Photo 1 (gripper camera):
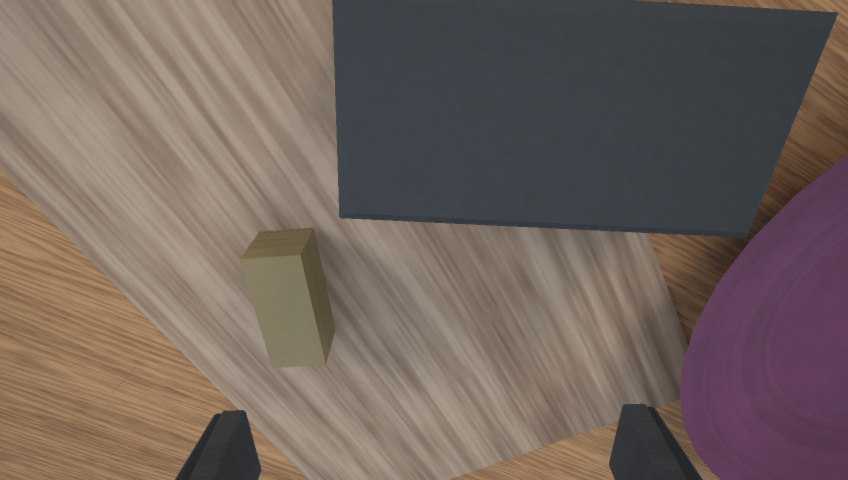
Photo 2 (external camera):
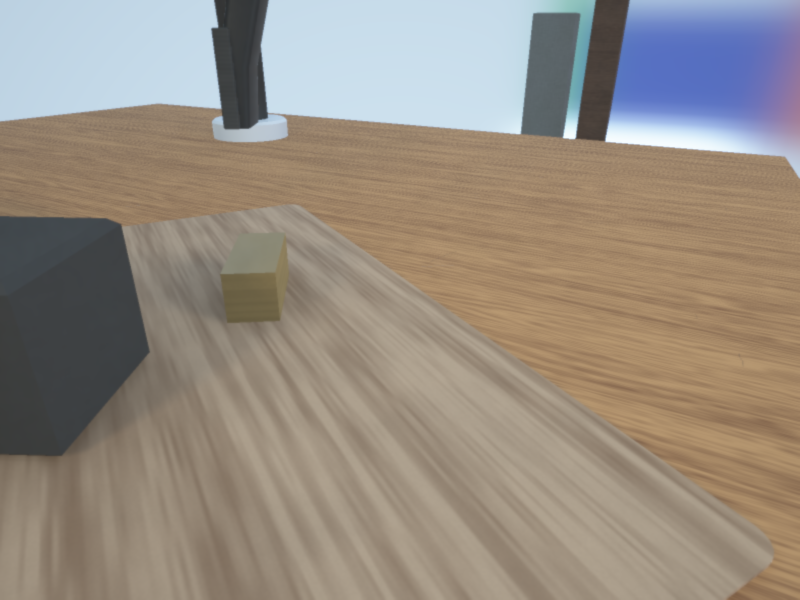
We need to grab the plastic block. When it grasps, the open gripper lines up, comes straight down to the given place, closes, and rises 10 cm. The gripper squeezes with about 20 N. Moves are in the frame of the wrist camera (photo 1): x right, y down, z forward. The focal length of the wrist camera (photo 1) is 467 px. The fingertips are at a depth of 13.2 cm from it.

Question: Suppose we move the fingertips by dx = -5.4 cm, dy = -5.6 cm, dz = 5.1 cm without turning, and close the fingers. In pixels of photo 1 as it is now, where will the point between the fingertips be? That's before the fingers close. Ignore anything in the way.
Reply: (293, 239)

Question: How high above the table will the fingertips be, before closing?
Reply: 0.7 cm

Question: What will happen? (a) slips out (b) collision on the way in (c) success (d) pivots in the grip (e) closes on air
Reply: c

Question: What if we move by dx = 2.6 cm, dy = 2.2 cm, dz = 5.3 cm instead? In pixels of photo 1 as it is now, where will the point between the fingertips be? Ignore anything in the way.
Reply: (495, 436)

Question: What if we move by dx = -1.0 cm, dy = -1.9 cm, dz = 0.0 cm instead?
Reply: (397, 372)
